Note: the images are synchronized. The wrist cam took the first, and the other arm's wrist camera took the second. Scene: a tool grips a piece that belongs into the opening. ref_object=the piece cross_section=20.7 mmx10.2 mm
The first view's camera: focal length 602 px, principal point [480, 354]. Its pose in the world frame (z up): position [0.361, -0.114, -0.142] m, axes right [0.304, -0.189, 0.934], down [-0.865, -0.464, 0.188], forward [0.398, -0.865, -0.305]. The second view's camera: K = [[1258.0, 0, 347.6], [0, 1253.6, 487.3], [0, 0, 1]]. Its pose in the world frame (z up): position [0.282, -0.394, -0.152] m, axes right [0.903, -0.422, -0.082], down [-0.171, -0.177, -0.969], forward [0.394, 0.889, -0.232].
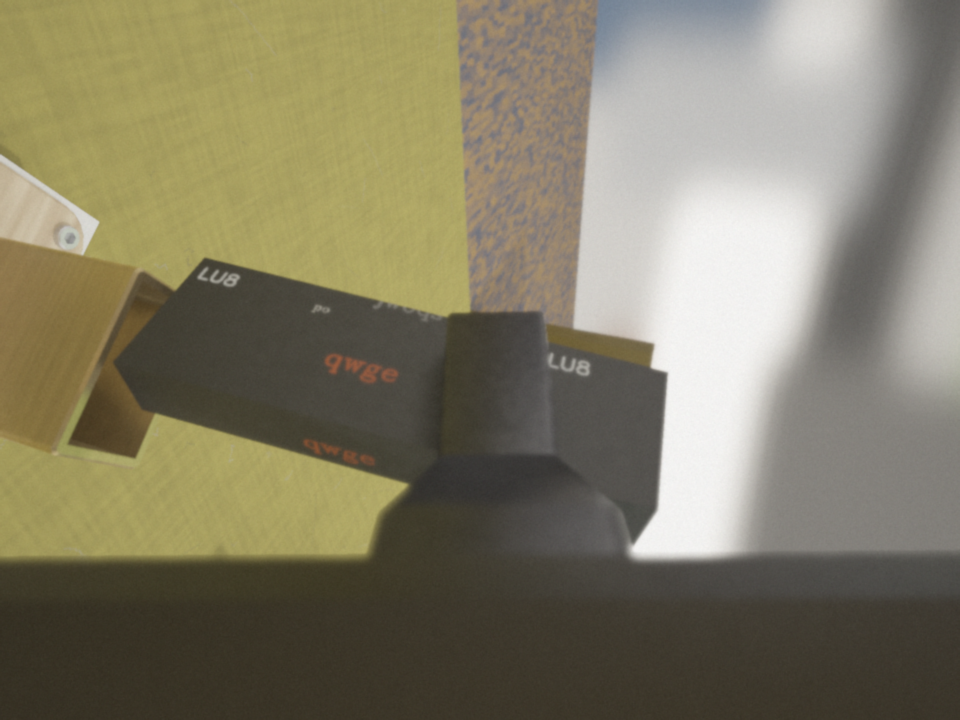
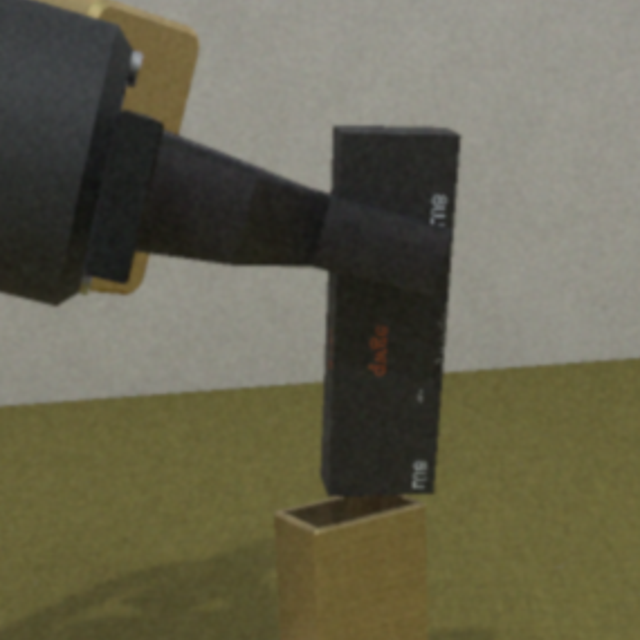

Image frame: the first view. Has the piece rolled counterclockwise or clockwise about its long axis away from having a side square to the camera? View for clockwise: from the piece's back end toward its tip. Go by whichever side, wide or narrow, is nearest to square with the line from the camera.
clockwise
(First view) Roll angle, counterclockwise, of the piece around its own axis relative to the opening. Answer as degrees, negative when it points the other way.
-25
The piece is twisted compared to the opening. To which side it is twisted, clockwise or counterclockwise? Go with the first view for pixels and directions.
Clockwise
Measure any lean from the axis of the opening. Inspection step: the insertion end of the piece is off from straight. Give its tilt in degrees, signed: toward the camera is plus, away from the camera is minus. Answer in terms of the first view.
7°
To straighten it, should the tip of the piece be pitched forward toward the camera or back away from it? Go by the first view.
The tip should be pitched back away from the camera.
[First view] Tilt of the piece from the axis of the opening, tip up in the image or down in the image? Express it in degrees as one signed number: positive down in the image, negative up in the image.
0
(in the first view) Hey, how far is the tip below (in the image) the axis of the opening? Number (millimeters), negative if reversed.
-6.9
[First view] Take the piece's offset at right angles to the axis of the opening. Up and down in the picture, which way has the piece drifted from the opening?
Up
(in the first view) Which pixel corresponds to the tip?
[173, 331]
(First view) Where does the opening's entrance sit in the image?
[139, 372]
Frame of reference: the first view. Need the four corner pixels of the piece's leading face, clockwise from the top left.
[204, 257], [221, 306], [141, 409], [112, 362]
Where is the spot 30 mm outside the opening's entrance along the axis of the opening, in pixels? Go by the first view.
[330, 424]
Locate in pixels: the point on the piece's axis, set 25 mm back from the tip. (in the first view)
[341, 374]
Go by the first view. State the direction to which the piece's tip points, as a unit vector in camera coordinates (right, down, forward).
[-0.96, -0.24, 0.11]
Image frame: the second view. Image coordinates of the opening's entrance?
[349, 507]
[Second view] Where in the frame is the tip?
[376, 485]
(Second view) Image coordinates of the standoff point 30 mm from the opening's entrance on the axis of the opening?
[343, 354]
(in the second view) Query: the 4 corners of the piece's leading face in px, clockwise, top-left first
[320, 476], [422, 474], [434, 494], [327, 497]
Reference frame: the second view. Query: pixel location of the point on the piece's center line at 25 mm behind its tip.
[383, 363]
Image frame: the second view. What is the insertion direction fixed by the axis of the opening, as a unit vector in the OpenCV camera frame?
[0.04, 0.95, 0.30]
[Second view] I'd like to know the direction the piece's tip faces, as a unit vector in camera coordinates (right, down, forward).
[-0.04, 0.92, 0.39]
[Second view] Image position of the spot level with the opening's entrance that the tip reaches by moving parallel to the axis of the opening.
[376, 499]
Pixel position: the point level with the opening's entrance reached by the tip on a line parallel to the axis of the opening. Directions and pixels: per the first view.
[156, 326]
